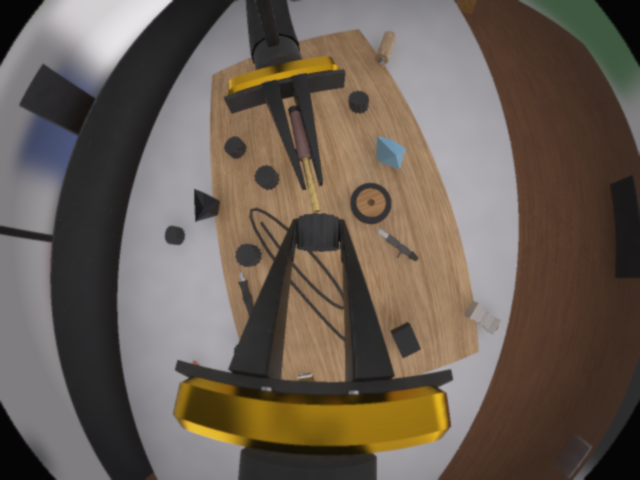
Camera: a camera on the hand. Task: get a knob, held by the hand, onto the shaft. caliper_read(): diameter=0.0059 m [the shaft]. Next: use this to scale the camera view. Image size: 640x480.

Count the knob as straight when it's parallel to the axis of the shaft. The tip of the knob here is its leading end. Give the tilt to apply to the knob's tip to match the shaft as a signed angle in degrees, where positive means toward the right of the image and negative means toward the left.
-13.2°
